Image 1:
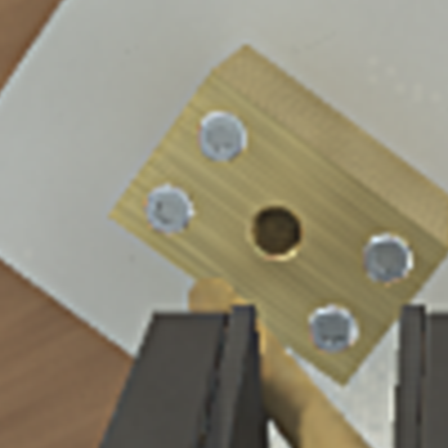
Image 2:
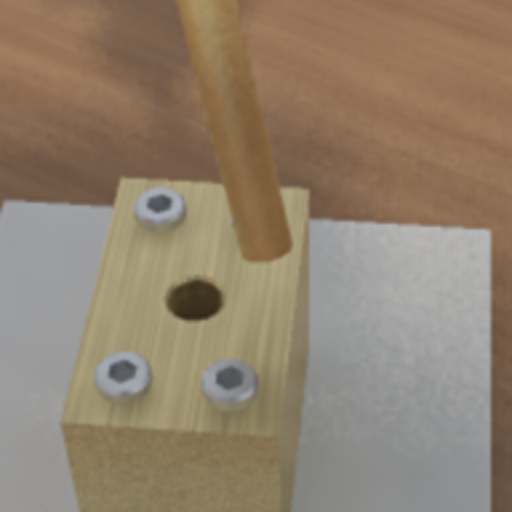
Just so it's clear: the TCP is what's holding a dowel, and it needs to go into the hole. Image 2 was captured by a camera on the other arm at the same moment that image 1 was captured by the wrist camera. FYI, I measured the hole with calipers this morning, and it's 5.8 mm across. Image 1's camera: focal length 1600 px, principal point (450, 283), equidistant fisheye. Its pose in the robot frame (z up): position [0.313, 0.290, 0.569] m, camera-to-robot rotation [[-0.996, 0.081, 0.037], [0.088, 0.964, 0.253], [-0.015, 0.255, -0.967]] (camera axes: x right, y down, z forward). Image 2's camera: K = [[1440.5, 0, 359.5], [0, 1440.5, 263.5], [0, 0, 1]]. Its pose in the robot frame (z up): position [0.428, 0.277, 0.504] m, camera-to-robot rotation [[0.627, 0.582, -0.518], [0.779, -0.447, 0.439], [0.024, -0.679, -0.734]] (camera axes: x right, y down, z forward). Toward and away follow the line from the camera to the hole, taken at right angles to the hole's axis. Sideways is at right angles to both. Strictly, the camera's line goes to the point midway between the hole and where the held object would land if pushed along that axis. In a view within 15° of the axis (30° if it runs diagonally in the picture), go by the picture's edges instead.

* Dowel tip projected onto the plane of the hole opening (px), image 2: (269, 315)
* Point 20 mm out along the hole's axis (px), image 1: (253, 275)
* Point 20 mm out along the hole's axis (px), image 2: (183, 160)
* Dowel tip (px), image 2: (267, 249)
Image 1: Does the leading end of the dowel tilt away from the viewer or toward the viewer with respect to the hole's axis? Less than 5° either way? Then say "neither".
Away
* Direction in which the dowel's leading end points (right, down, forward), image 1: [-0.33, -0.23, 0.91]
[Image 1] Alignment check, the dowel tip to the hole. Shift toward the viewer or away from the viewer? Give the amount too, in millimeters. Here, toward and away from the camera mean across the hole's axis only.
Toward, 8 mm
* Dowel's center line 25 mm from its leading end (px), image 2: (210, 15)
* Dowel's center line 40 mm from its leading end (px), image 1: (299, 410)
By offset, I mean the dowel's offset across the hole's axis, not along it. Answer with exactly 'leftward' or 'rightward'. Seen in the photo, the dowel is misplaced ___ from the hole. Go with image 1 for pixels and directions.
leftward
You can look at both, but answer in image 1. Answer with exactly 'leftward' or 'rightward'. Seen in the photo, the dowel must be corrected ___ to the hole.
rightward
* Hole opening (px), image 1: (276, 233)
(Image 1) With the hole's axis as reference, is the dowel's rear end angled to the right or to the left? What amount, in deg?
Right, 17°
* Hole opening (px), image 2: (195, 298)
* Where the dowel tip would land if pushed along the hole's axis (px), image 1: (224, 277)
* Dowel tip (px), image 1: (210, 299)
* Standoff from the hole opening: 10 mm
